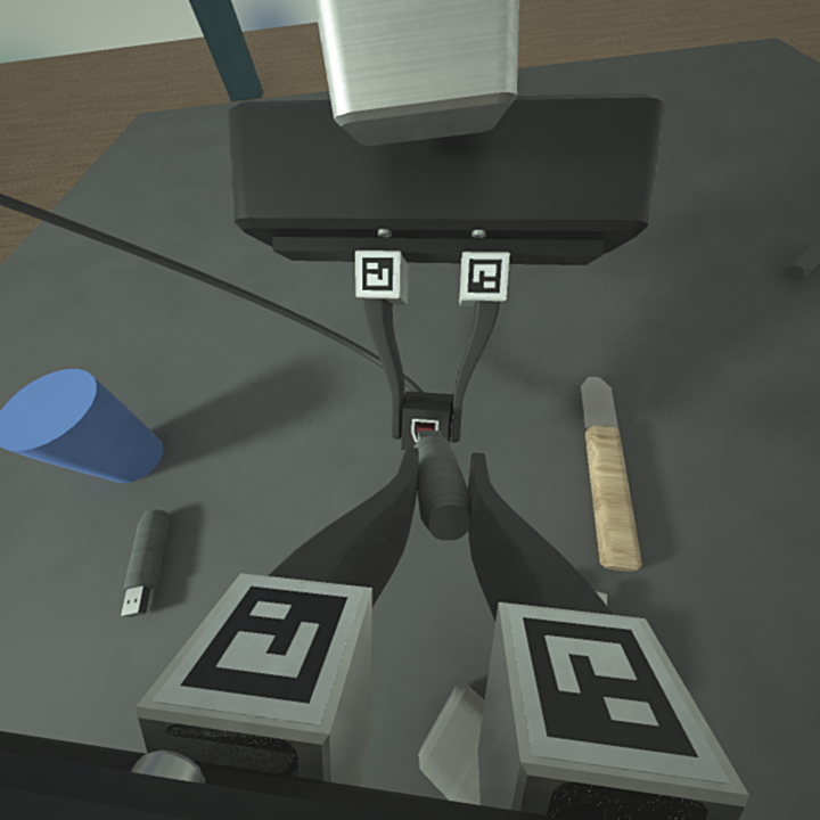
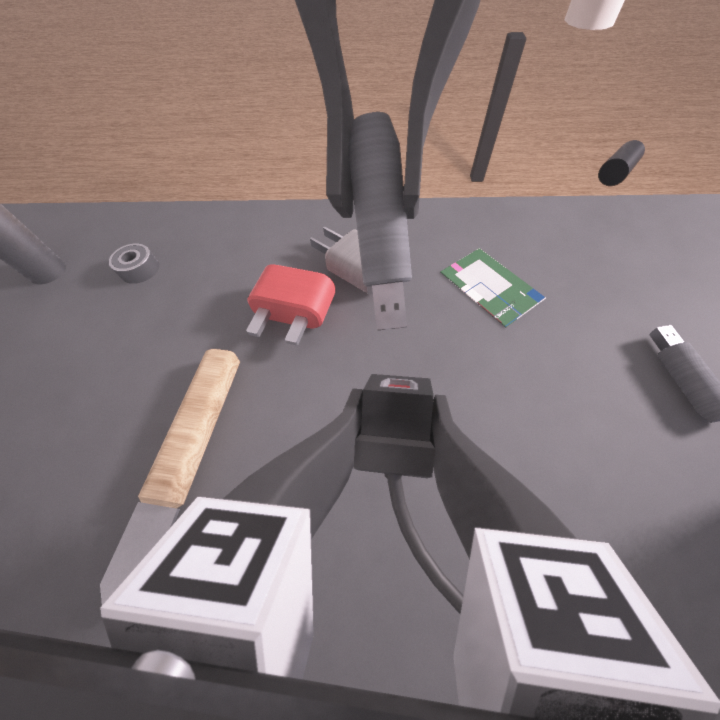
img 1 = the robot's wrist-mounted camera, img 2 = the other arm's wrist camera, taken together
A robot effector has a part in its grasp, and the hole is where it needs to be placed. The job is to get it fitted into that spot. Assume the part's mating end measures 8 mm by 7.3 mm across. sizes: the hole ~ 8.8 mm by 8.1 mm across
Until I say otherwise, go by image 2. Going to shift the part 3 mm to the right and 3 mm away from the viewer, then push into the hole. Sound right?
Not yet. Swing the part's tail end 9 degrees to the right, pivoting on its tip. Then make that move, and slide it straight in.
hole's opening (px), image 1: [424, 431]
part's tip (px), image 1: [429, 439]
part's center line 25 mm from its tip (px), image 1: [436, 471]
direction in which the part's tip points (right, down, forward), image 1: [-0.07, -0.31, 0.95]
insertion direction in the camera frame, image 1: [0.10, -0.30, 0.95]
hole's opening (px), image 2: [399, 383]
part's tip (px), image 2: [392, 327]
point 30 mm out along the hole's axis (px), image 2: [406, 278]
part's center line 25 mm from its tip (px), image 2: [382, 232]
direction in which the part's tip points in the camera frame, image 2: [0.12, 0.98, 0.18]
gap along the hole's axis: 16 mm
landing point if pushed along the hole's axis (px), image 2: [388, 385]
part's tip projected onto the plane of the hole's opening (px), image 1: [432, 424]
